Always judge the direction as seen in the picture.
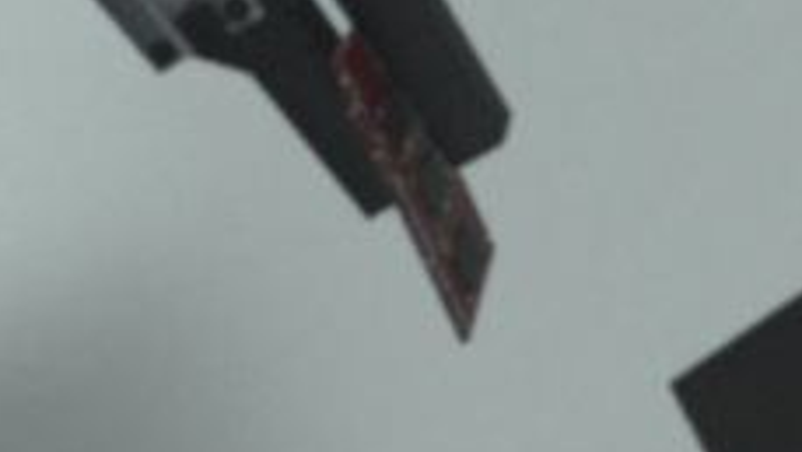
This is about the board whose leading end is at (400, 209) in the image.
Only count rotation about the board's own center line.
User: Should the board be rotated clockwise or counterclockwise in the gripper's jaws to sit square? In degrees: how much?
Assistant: 10 degrees counterclockwise
